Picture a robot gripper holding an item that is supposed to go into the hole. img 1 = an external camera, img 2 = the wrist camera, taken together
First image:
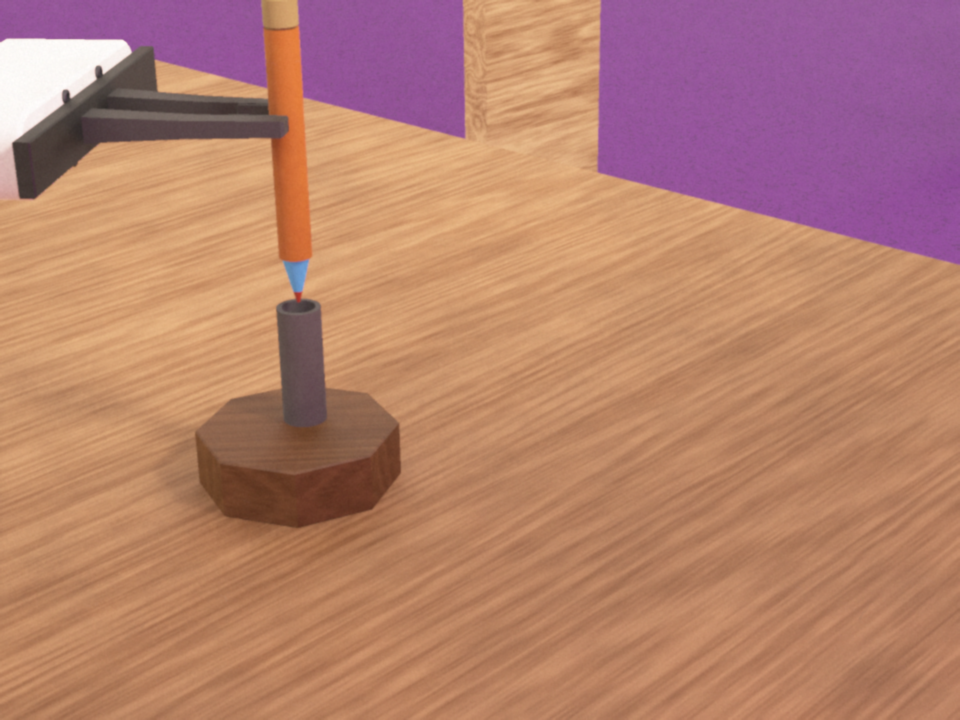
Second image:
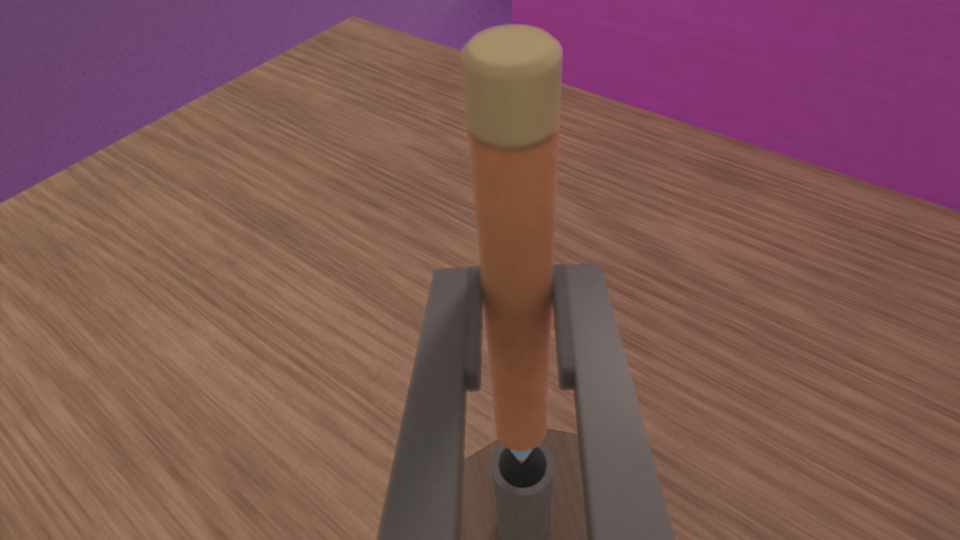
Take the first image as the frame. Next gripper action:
It's lined up and straight, so guide it straight in.

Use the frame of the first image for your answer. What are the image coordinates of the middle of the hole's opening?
(298, 306)

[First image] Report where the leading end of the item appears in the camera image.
(298, 301)

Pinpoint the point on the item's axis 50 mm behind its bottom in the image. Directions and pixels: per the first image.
(290, 170)

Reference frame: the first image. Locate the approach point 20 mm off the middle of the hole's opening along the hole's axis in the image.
(295, 255)

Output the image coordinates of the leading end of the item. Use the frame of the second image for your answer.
(521, 460)

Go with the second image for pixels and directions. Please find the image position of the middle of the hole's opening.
(522, 464)

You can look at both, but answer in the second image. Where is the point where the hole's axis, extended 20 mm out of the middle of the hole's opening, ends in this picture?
(521, 426)

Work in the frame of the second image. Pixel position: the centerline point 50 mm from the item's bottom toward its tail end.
(518, 347)

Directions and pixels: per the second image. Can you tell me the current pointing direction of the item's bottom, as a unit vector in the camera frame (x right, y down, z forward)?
[0.06, 0.68, 0.73]

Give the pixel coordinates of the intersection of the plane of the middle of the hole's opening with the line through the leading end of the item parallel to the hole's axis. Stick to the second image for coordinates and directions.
(521, 463)

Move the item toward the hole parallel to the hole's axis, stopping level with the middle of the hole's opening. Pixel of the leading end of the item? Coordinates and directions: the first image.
(298, 306)
